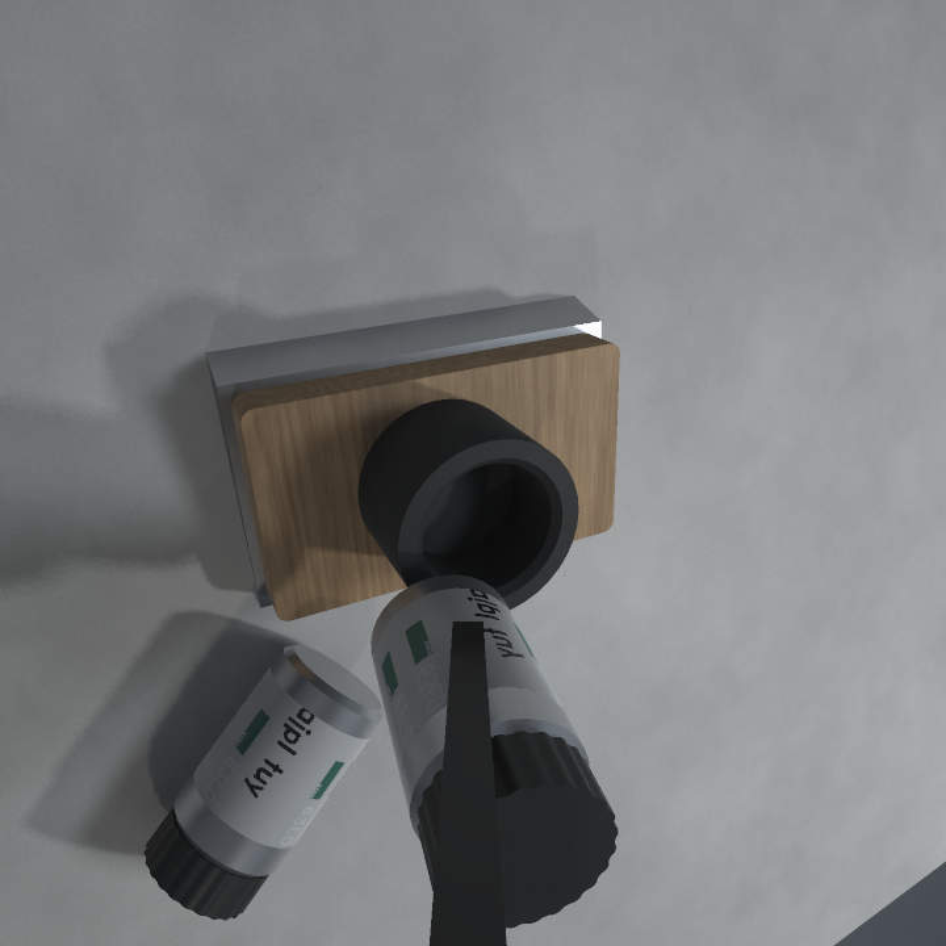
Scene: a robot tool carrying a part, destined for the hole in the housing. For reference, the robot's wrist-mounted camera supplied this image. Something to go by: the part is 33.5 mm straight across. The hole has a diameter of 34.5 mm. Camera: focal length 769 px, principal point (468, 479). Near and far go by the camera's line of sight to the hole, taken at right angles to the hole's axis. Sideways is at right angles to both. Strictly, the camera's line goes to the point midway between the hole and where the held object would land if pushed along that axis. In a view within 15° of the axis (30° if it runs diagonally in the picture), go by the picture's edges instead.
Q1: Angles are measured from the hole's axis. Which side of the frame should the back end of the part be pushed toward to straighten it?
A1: Right
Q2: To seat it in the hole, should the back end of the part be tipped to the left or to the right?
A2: right
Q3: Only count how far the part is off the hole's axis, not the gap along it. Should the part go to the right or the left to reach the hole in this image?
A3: The right
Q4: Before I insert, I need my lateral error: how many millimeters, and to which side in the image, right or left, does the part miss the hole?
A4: 24.4 mm, left
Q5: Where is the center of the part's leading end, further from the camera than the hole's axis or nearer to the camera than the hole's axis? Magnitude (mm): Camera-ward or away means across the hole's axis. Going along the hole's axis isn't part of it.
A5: 7.9 mm further
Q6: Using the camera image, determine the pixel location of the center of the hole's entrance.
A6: (492, 533)
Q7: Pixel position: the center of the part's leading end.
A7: (440, 632)
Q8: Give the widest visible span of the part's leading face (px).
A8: 125
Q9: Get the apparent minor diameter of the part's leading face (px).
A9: 100
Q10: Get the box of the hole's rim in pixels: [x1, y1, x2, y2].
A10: [425, 466, 554, 596]
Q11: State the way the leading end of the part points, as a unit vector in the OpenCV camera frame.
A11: [-0.25, -0.40, 0.88]
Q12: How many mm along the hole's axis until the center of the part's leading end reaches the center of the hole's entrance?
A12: 5.9 mm
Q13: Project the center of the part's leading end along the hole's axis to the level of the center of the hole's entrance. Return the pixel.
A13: (431, 618)
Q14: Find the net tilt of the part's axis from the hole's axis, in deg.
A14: 9
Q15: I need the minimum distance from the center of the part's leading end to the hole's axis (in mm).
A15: 25.7
